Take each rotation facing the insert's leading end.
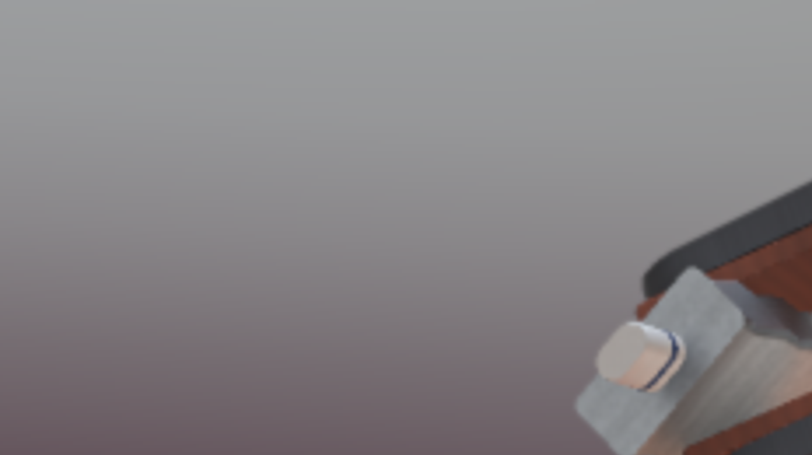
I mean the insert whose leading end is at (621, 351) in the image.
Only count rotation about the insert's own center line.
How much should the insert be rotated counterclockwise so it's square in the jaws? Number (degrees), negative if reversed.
-23.5
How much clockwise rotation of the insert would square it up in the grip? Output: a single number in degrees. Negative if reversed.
23.5
